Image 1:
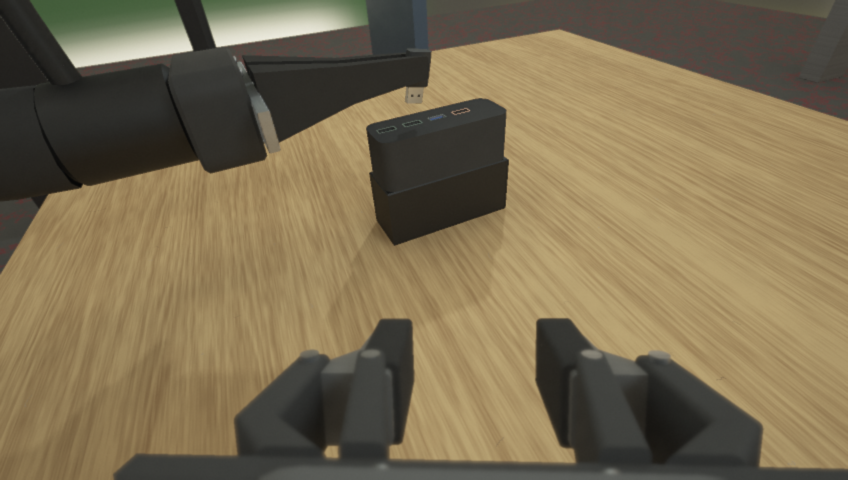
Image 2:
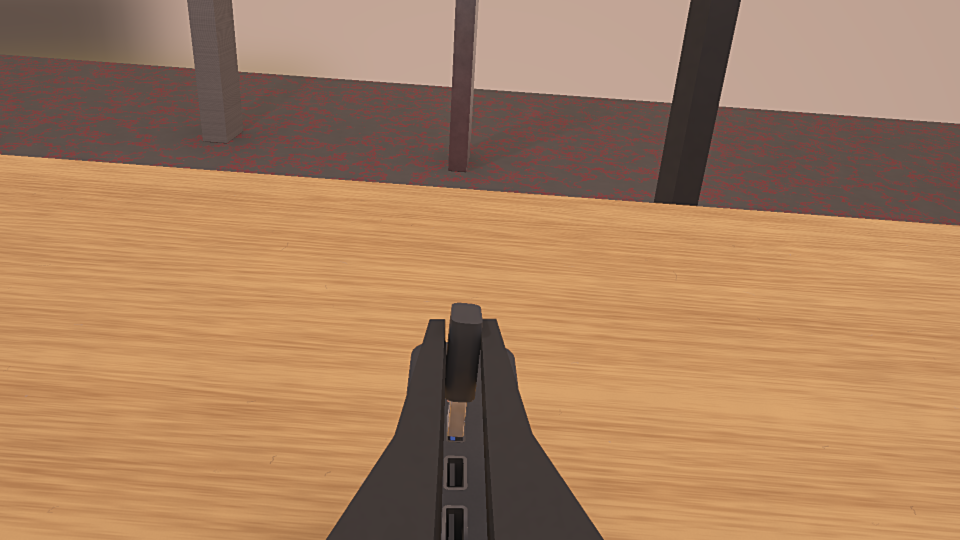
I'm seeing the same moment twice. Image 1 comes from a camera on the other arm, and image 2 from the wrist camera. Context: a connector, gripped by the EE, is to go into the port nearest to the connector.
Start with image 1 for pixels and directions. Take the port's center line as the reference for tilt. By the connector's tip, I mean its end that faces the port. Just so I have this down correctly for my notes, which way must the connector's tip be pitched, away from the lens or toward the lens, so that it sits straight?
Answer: Away
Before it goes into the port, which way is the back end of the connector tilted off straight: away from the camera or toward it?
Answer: The back end is tilted 2° away from the camera.
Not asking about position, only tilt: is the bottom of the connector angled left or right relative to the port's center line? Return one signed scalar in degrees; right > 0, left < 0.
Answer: -11
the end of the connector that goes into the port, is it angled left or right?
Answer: left
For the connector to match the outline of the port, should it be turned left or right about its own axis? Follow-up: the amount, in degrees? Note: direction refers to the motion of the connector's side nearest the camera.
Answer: 0°
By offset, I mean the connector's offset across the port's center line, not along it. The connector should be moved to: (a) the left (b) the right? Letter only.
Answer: a
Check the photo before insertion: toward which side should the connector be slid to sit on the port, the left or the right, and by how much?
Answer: The left, 2.0 mm
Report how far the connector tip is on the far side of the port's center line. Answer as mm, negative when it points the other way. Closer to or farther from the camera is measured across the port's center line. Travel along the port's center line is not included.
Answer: 1.7
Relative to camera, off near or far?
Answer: Far
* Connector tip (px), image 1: (413, 102)
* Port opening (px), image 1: (412, 123)
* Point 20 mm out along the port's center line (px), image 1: (410, 96)
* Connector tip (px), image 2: (455, 426)
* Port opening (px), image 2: (455, 472)
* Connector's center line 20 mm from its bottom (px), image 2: (461, 363)
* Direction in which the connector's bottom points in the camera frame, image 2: [-0.10, 0.96, 0.27]
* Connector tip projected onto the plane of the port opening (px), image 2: (452, 466)
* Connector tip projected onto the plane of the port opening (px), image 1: (414, 122)
